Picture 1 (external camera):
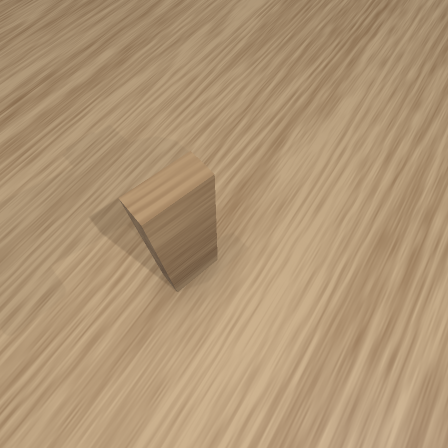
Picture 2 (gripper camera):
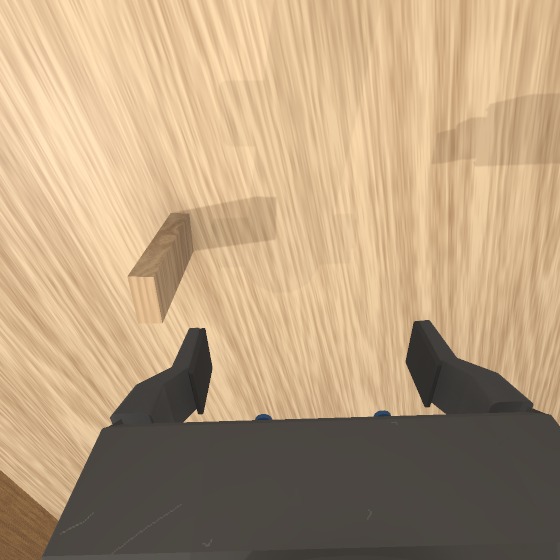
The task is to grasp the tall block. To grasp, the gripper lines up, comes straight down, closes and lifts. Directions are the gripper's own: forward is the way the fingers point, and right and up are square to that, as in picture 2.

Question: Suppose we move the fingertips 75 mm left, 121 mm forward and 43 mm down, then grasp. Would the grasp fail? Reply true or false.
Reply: true

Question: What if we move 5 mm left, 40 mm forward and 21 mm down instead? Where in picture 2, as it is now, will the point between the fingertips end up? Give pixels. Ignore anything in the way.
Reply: (293, 325)

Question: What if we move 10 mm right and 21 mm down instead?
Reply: (329, 379)

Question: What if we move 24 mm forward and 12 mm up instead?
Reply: (305, 291)

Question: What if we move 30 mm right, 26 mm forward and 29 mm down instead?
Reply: (361, 351)

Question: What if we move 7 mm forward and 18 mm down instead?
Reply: (307, 364)

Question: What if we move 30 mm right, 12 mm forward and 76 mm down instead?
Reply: (359, 430)

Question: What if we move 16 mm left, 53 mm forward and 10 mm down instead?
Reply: (272, 296)

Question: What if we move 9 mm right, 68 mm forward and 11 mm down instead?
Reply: (314, 281)
